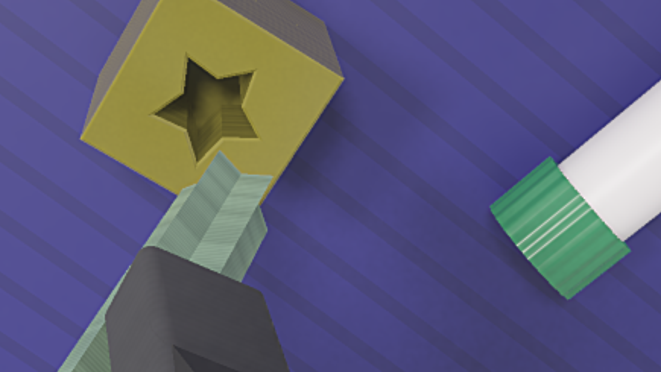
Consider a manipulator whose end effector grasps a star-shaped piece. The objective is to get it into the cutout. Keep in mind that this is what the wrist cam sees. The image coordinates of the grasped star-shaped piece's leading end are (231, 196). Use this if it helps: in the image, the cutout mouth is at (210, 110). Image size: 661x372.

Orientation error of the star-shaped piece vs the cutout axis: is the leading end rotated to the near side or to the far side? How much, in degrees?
Near side, 4 deg
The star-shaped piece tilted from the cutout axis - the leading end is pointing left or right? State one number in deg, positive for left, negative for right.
-14
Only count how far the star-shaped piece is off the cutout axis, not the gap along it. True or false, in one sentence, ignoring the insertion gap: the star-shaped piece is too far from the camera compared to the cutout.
True, it is too far from the camera.
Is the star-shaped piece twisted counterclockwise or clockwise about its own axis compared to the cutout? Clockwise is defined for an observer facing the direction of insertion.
Clockwise
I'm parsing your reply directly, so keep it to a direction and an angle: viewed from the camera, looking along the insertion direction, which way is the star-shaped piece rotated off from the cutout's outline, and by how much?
clockwise 9°
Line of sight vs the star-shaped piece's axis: 27 deg
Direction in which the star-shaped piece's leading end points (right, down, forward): [0.28, -0.52, 0.81]
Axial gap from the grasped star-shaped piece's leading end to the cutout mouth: 22.4 mm
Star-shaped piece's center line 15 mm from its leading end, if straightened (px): (232, 237)
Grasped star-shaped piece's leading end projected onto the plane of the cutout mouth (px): (228, 145)
